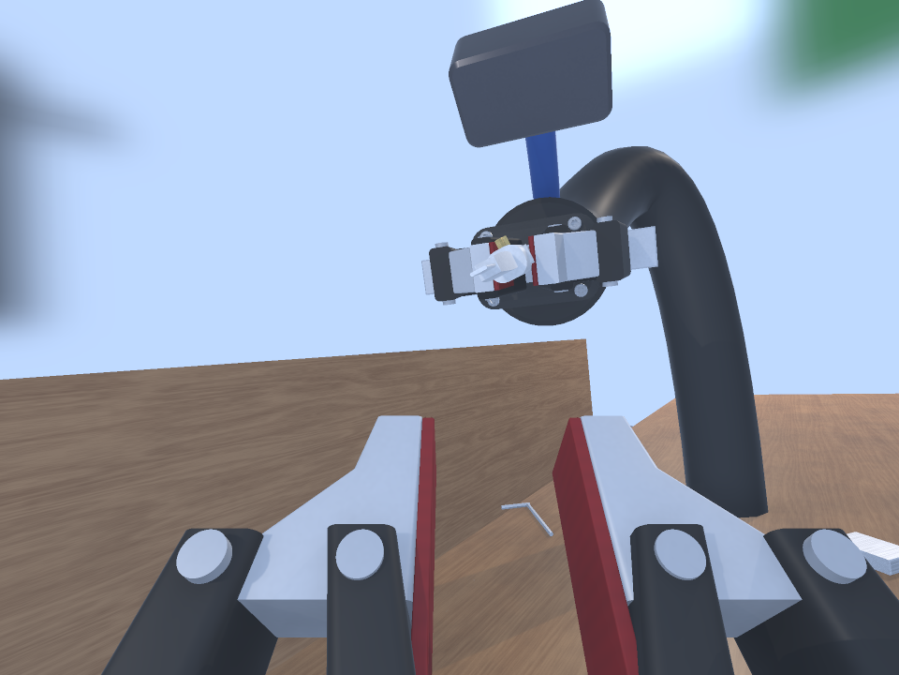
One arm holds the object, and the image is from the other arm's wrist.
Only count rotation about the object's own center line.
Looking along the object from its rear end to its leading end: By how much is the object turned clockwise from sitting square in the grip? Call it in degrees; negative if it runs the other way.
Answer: 20

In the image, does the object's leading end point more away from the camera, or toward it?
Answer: Toward
